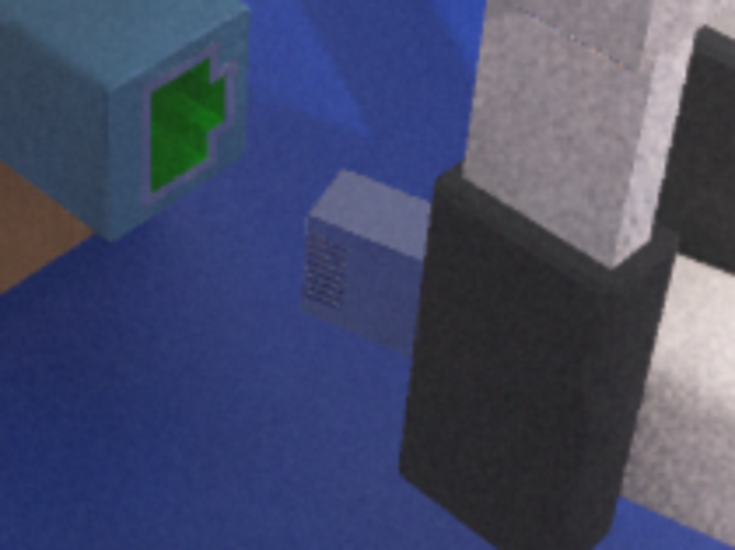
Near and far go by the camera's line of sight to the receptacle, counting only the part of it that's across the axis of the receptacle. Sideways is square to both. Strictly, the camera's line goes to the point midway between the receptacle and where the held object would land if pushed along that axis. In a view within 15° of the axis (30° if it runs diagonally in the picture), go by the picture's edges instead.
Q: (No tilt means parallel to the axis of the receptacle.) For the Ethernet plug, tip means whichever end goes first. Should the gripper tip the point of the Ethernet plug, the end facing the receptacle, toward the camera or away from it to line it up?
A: Away from it

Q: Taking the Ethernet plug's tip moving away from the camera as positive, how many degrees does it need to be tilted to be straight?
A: 10°

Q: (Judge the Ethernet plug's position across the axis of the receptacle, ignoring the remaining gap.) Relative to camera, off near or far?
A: Far

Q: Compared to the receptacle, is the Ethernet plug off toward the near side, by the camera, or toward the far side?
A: Toward the far side, 1.7 mm.

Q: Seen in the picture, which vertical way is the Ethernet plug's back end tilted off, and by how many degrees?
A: Up, 12°

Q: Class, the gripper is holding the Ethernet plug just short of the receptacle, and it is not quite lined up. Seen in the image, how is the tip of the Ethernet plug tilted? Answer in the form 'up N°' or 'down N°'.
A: down 12°

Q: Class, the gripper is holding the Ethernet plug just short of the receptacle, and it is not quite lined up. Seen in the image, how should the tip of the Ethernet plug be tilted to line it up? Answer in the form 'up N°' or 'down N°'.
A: up 12°

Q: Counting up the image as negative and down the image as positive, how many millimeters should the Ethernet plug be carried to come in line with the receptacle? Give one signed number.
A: -1.3 mm

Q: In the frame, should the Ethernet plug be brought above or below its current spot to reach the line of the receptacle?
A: Above
